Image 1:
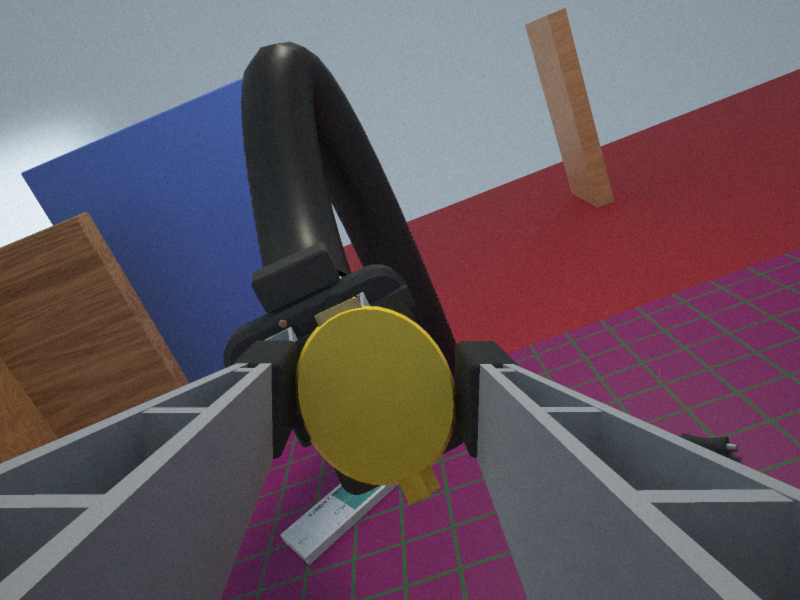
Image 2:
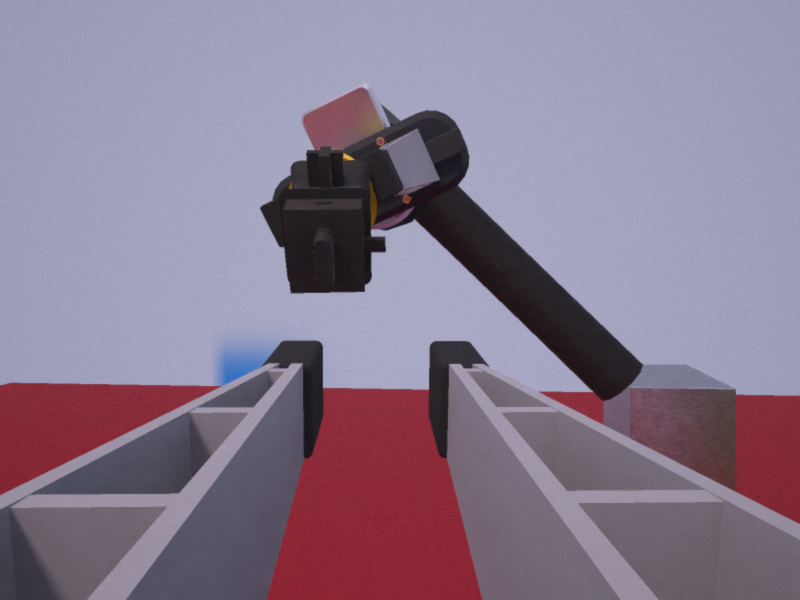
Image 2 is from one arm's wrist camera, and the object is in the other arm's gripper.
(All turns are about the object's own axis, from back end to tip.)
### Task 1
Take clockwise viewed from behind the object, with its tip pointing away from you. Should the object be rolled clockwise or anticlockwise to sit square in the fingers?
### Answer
clockwise
